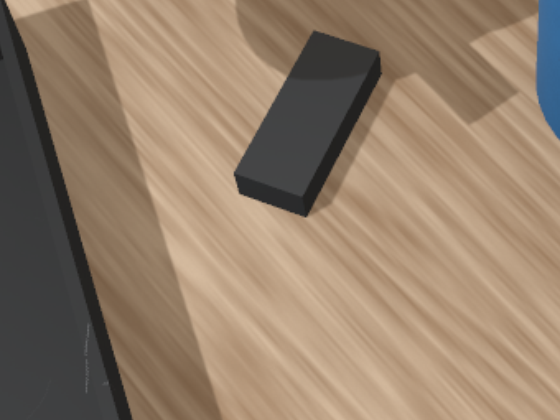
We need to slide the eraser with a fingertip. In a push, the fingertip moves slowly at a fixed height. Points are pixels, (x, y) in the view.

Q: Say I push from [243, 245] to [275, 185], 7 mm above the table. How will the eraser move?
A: It slides along with almost no turn.
